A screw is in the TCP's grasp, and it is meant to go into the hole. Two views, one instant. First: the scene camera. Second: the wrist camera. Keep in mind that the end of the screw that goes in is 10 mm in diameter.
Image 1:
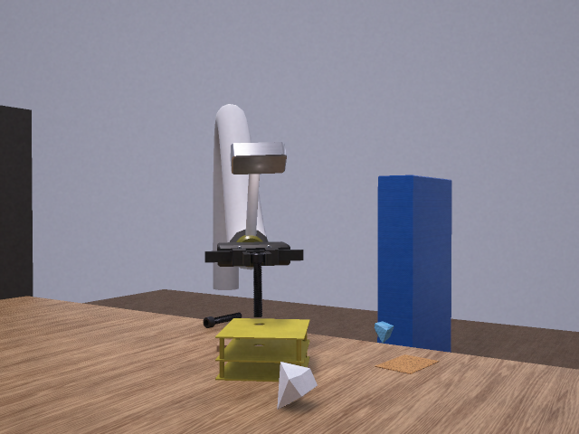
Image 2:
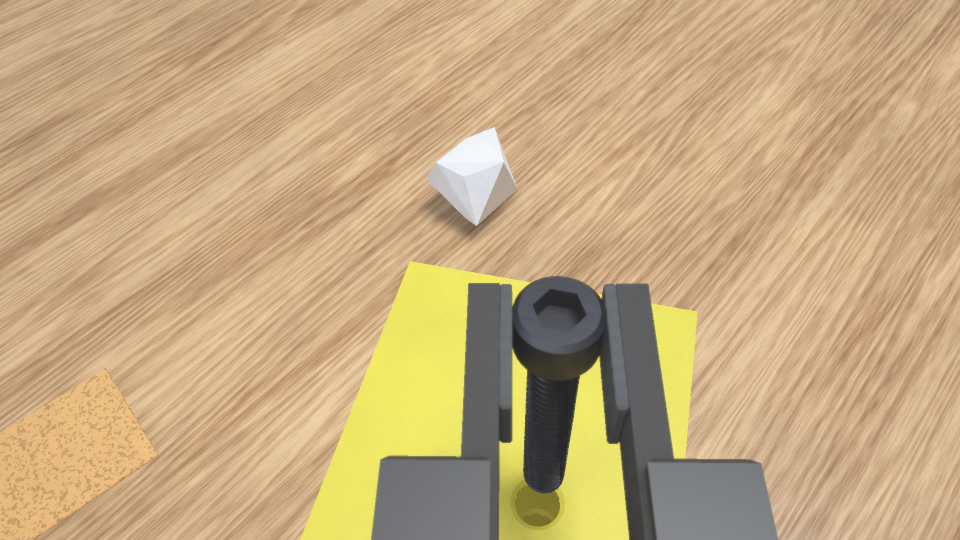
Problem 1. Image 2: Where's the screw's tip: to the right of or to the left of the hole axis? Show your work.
Tip at [543, 474], hole at [537, 502]
Gap along the axis ≈ 8.7 mm
Pushed straight in, it lands at [542, 487]
Its miss has a component of 4.0 px to the right
Scale that way ≈ 4.07 px/mm
Offset = 4.0 / 4.07 = 1.0 mm
Answer: right
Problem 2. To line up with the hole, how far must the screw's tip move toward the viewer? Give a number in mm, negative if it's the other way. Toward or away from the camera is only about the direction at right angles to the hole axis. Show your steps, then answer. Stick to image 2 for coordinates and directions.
Image 2: tip at [543, 474], hole at [537, 502]
Image 1: tip at [258, 316], hole at [259, 323]
Let g be the gap along the axis, d the offset away from image 2's camera, and s the offset to the right in image 2
s ≈ 1.0 mm
In image 2 it looks 6.6 mm out along the axis: 0.34 g + 0.94 d - 0.01 s = 6.6
In image 1 it looks 7.7 mm out along the axis: 0.98 g - 0.2 d = 7.7
Solving: g = 8.7 mm, d = 3.9 mm
Answer: 3.9
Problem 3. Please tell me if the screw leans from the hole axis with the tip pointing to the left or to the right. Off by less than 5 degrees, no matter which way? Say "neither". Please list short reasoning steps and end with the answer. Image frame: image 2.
Tip at [543, 474]
50 mm back along its center line: [553, 368]
If it were straight, that would be at [551, 368]
The difference has a component of 2.4 px to the right
At about 5.46 px/mm, that's 2.4 / 5.46 = 0.4 mm
Its top leans asin(0.4 / 50) = 0° that way
Answer: neither
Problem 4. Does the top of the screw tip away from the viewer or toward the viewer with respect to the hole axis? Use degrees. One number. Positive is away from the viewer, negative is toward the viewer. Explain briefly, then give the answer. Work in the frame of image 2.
Tip at [543, 474]
50 mm back along its center line: [553, 368]
If it were straight, that would be at [551, 368]
The difference has a component of 0.2 px away from the viewer
At about 4.74 px/mm, that's 0.2 / 4.74 = 0.0 mm
Its top leans asin(0.0 / 50) = 0° that way
Answer: 0
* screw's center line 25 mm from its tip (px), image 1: [257, 293]
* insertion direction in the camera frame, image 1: [0.00, 1.00, 0.02]
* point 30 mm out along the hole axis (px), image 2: [540, 452]
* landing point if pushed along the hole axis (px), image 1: [258, 324]
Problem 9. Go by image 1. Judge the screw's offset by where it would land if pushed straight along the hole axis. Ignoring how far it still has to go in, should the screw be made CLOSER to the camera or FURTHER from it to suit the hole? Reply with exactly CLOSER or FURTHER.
FURTHER
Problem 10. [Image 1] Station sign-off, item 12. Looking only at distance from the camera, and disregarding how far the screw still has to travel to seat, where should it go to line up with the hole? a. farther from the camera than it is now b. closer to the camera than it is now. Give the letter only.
a
